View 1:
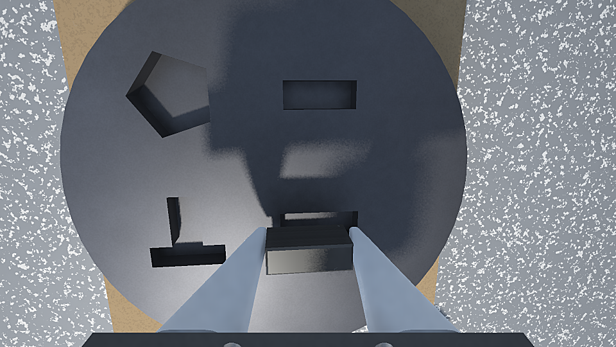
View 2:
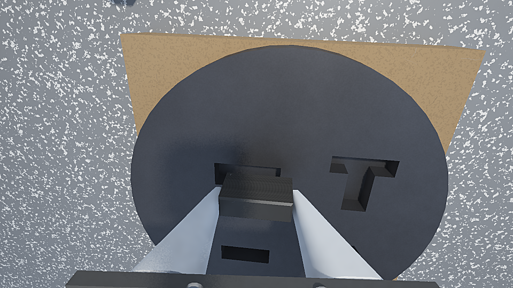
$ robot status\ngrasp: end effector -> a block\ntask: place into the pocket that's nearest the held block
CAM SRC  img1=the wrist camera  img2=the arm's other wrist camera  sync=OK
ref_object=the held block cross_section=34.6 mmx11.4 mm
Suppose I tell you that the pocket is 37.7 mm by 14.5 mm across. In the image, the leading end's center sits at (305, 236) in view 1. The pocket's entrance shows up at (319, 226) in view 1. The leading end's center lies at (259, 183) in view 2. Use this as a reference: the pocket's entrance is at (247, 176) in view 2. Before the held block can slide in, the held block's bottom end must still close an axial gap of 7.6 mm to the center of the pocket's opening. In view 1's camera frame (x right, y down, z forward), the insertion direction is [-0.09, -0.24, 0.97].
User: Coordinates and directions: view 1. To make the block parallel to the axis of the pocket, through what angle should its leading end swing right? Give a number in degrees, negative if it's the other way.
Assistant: 0.4
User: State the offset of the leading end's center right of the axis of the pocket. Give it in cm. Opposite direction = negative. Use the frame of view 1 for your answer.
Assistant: -0.8
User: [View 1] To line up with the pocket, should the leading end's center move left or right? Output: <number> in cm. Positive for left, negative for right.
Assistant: -0.8
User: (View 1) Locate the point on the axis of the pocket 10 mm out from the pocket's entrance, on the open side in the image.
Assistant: (322, 235)
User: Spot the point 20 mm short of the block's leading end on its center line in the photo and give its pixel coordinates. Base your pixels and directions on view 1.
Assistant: (309, 257)
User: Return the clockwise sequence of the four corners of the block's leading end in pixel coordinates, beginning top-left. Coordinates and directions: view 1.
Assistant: (269, 228), (340, 225), (340, 244), (269, 248)
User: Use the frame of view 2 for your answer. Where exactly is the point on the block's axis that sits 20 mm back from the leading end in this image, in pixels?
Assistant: (255, 207)
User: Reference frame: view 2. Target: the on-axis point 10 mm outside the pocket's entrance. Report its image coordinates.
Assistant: (244, 186)
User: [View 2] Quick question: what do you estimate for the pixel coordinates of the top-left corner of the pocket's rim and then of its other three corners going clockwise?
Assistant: (214, 162), (281, 168), (279, 189), (215, 184)
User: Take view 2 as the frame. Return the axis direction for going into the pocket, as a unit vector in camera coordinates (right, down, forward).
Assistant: [0.10, -0.42, 0.90]
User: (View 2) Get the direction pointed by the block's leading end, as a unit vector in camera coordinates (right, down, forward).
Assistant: [0.10, -0.44, 0.89]
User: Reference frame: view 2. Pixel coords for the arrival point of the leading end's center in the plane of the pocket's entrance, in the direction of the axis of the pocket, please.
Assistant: (260, 175)
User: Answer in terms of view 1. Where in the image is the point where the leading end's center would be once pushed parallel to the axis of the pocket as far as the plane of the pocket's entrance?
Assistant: (303, 229)
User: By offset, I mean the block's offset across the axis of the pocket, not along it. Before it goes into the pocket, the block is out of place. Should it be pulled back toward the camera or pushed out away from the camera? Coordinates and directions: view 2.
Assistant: Pushed out
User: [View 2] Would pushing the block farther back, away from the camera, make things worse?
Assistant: No
